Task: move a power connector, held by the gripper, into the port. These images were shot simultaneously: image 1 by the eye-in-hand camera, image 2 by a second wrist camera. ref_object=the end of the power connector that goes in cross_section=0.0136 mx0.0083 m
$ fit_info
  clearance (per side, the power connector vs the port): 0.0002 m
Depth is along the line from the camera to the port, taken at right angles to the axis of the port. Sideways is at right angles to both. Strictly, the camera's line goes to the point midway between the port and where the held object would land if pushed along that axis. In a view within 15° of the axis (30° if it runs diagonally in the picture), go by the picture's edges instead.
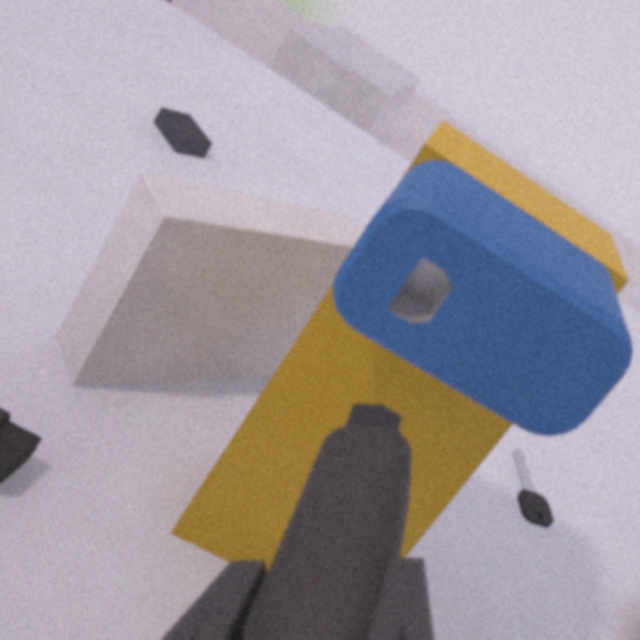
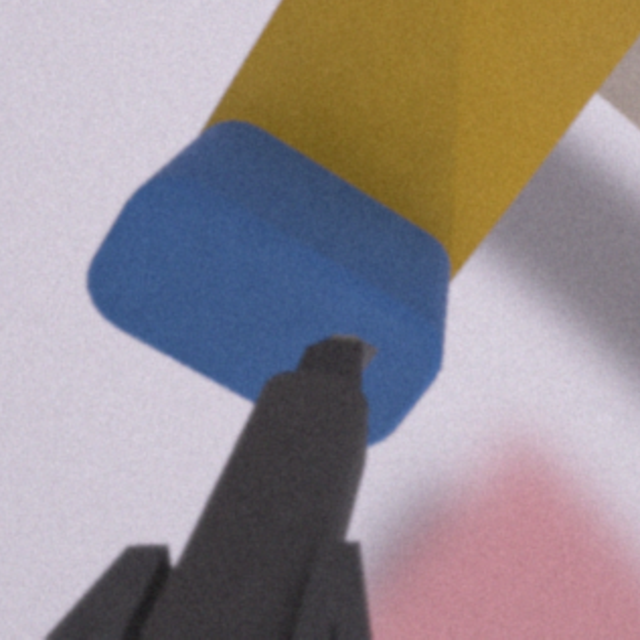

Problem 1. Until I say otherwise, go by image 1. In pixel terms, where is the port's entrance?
(422, 294)

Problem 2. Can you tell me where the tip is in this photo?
(376, 437)

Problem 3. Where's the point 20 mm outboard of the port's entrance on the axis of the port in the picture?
(405, 340)

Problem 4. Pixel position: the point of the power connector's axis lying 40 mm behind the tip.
(322, 630)

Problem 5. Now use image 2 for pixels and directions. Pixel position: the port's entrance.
(338, 365)

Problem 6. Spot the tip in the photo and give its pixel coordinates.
(334, 375)

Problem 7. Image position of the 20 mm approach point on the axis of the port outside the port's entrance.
(317, 437)

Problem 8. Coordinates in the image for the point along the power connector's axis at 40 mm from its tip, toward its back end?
(238, 636)

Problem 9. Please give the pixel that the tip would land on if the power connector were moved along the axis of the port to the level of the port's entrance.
(361, 288)

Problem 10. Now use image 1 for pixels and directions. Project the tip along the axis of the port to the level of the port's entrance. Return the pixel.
(403, 362)

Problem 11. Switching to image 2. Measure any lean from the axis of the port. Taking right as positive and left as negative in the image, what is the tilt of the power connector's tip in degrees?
2.3°

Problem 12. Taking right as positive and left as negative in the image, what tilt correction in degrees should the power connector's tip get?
-2.3°

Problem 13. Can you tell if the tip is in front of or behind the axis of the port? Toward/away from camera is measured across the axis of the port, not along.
in front

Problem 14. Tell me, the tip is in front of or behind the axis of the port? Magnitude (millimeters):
in front, 16.6 mm

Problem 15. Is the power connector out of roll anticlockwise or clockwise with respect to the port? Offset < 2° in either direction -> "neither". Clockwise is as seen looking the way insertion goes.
anticlockwise

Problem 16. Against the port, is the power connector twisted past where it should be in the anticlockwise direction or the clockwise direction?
anticlockwise

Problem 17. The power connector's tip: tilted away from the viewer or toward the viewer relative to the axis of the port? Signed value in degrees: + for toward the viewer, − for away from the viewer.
4.2

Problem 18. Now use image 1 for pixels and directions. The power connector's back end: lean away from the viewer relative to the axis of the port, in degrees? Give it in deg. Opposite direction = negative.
-4.3

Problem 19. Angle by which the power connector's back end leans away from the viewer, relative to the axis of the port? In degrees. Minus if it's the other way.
-4.3
